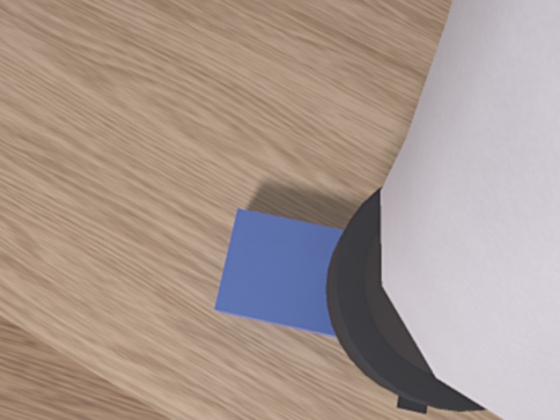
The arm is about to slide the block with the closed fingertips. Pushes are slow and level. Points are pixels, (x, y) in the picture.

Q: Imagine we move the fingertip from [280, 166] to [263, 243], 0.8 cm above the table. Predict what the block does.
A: It slides, and turns counterclockwise by about 20° (seen from above).
